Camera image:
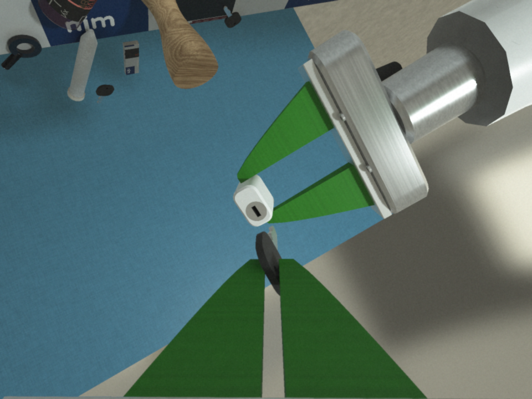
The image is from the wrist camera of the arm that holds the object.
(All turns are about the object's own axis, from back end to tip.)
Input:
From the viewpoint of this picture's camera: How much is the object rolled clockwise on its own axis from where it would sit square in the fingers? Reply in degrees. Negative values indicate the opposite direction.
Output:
-26

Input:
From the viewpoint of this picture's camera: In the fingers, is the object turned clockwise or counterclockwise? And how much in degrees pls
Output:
counterclockwise, 26°

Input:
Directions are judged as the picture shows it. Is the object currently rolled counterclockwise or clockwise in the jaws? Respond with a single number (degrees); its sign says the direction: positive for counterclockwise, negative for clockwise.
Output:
26
